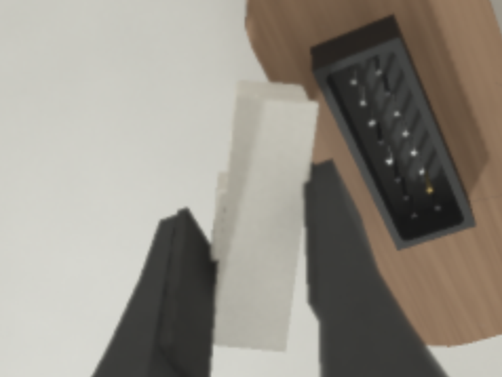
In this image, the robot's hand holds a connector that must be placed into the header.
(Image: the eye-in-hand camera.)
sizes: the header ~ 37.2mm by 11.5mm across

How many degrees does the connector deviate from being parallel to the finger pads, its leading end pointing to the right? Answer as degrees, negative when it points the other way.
-10
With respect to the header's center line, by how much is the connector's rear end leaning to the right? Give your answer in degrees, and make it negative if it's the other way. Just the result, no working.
+5
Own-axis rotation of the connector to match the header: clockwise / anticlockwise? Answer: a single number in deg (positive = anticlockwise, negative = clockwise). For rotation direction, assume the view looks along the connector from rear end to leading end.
+31
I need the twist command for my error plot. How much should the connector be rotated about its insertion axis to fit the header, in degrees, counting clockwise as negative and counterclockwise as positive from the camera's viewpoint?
31°
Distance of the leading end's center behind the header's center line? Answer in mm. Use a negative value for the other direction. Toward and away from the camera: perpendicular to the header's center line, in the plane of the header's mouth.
0.0
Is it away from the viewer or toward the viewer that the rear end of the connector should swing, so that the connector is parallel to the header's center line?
away
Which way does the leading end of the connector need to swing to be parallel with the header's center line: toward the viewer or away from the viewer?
toward
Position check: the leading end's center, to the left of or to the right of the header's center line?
left
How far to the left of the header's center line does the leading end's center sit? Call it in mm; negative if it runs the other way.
+23.2
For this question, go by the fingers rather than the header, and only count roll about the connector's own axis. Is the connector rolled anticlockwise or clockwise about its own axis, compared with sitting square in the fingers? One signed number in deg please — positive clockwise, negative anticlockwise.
+29
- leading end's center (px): [257, 193]
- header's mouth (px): [398, 152]
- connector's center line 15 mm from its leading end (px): [261, 223]
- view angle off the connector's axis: 17°
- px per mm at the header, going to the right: 6.2
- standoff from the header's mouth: 8.3 mm
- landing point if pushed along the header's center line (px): [258, 164]
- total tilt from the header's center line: 19°
